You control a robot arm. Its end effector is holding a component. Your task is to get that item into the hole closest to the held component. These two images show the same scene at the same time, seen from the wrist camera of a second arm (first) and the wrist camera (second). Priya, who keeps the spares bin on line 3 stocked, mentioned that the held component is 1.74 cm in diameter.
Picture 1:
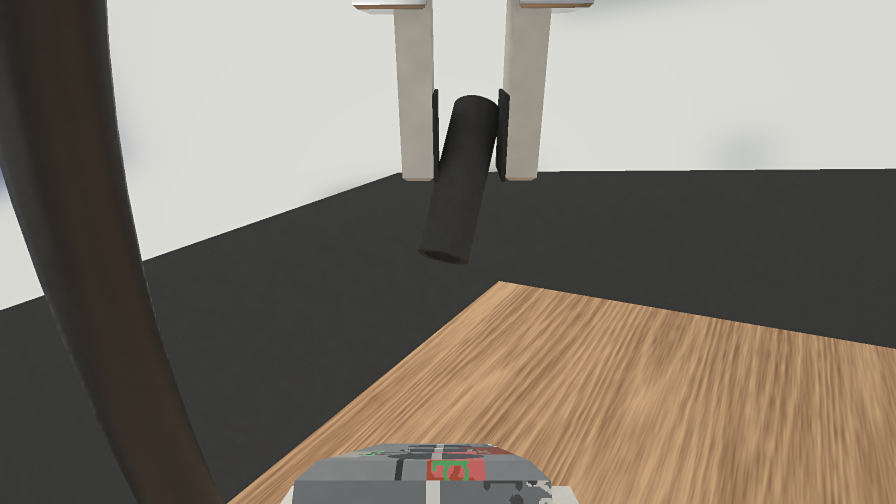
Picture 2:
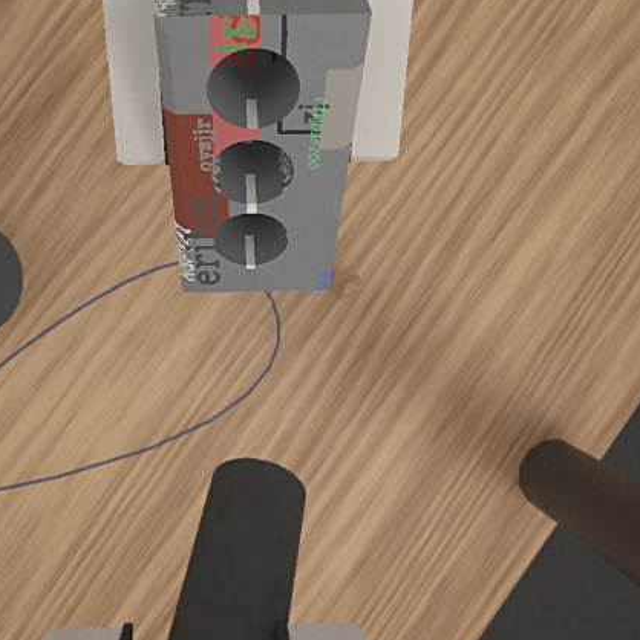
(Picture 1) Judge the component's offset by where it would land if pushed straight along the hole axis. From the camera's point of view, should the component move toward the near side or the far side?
Toward the near side.
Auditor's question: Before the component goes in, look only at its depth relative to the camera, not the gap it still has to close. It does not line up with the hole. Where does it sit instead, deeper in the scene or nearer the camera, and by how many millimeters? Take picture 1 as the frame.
Deeper in the scene, 5.7 mm
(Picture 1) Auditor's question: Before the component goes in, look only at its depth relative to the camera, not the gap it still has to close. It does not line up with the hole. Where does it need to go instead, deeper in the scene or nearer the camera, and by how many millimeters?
Nearer the camera, 5.7 mm
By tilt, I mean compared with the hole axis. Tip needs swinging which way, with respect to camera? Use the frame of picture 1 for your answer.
Toward the camera.
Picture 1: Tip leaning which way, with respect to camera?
Away from the camera.
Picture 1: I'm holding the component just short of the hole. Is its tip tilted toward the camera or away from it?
Away from the camera.
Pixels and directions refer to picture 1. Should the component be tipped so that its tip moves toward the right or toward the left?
Its tip should move toward the right.
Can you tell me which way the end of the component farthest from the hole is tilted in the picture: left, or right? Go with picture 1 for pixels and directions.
Right
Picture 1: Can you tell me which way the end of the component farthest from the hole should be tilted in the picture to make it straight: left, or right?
Left
